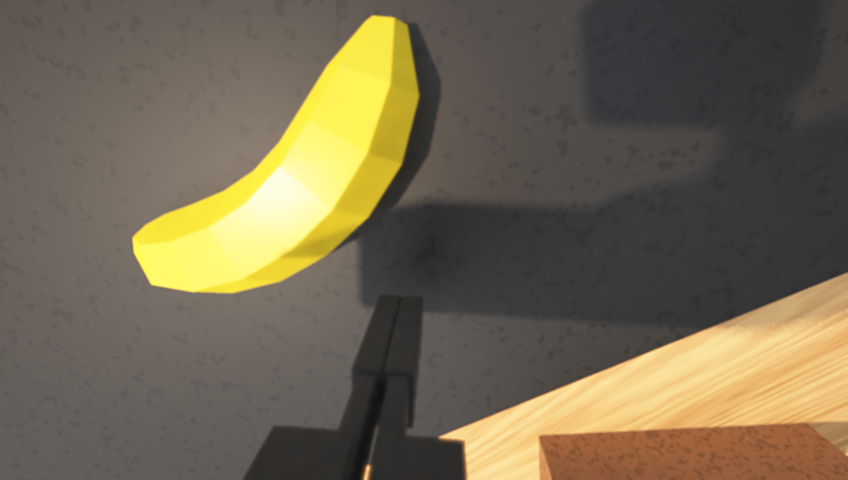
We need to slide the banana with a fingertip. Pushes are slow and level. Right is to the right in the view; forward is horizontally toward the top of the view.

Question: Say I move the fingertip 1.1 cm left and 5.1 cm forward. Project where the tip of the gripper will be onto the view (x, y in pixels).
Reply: (354, 153)

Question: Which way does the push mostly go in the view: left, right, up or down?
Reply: up

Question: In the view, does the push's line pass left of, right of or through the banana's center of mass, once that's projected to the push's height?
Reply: Right of it

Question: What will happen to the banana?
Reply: It slides, and turns counterclockwise by about 25° (seen from above).
